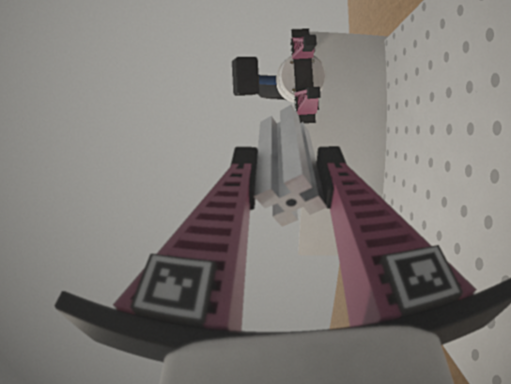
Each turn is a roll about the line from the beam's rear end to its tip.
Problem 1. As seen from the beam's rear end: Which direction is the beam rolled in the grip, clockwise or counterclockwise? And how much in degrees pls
32° counterclockwise
